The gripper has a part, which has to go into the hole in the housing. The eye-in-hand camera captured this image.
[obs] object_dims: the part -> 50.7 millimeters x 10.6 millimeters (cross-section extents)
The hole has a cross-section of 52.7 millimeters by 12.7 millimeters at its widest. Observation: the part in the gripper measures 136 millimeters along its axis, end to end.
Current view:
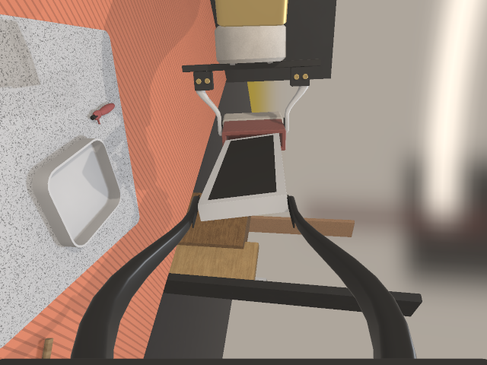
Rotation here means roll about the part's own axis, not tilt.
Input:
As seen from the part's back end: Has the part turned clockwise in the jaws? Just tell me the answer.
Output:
no

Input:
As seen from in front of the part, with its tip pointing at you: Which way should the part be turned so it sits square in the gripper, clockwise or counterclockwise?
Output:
counterclockwise
